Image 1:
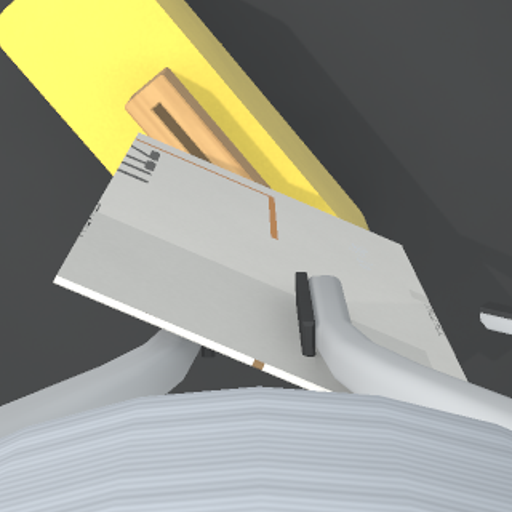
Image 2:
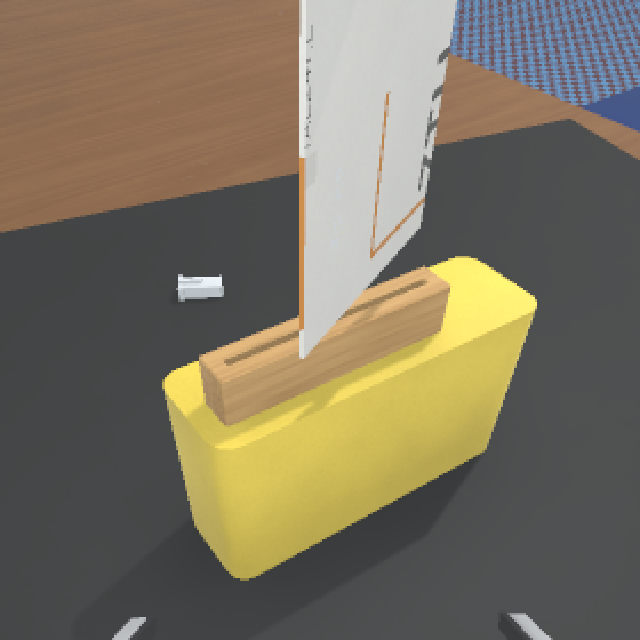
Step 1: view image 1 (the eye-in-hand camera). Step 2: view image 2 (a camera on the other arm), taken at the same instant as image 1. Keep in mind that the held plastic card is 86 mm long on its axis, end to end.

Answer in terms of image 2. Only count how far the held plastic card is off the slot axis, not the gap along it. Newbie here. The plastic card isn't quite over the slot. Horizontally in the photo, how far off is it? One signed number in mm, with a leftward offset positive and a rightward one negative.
-7 mm
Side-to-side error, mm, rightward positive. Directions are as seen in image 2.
7 mm
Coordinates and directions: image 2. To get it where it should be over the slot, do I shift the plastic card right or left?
left
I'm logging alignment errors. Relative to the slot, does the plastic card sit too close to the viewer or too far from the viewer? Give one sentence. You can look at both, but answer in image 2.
It sits too close to the viewer.
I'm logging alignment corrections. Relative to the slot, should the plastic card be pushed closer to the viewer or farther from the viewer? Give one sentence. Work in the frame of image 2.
It should be pushed farther from the viewer.
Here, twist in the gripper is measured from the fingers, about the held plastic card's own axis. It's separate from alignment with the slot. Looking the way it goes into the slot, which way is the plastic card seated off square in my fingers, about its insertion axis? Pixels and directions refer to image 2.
Clockwise
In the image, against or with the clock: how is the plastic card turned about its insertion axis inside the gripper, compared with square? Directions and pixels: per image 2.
with the clock
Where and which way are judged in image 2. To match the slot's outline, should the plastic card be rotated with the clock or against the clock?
with
